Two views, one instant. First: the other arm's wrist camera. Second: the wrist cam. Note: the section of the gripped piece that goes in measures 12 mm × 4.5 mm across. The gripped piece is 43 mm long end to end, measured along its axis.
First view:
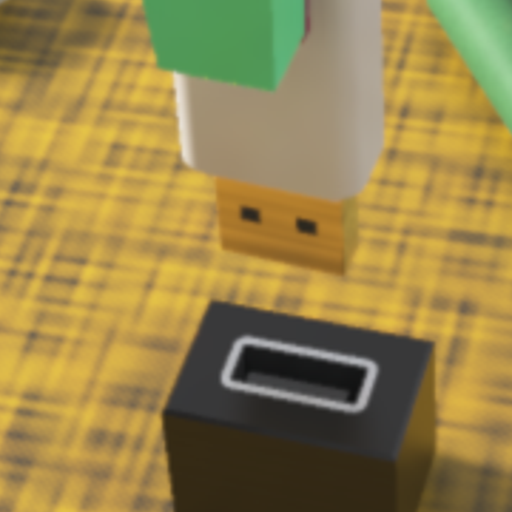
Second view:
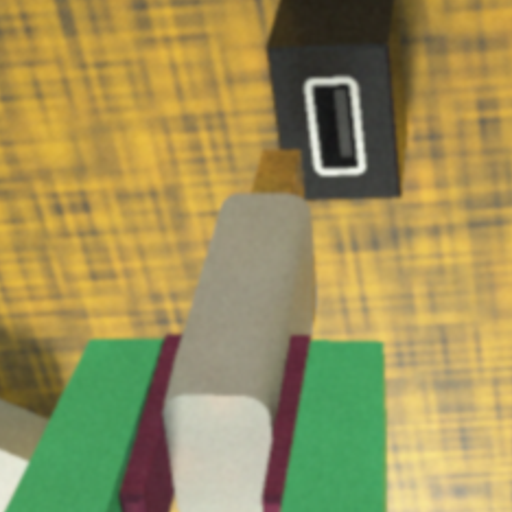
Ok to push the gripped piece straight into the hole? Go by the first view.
No. Turn the gripped piece 3° counterclockwise, as seen from its back end. Shift the gripped piece 5 mm to the near side. Then push it straight in.

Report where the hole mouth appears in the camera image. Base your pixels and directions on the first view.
[299, 374]

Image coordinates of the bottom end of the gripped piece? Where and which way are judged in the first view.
[289, 248]

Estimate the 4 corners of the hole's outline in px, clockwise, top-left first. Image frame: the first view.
[243, 343], [370, 367], [356, 406], [228, 380]

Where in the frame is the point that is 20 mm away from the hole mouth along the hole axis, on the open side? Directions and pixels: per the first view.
[288, 221]

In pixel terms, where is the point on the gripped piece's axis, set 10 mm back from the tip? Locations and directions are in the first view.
[284, 168]

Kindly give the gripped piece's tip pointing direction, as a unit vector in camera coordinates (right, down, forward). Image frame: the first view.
[0.05, 0.76, 0.64]

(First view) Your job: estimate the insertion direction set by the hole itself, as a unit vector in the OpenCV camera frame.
[0.06, 0.76, 0.65]

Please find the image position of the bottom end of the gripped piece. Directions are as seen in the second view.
[285, 192]

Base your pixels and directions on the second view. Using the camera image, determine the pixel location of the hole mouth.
[335, 127]

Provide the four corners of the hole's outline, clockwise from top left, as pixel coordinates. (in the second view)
[311, 84], [350, 83], [359, 168], [321, 169]

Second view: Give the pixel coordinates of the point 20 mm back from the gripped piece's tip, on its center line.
[260, 300]

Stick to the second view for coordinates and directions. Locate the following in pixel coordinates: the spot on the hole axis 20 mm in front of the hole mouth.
[318, 222]

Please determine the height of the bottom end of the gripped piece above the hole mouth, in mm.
11

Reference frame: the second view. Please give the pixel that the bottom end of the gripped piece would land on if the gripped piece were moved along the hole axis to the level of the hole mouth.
[296, 141]

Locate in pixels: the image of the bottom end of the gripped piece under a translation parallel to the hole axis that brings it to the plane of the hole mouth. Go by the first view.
[295, 330]

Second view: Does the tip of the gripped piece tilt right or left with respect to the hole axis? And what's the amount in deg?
0°
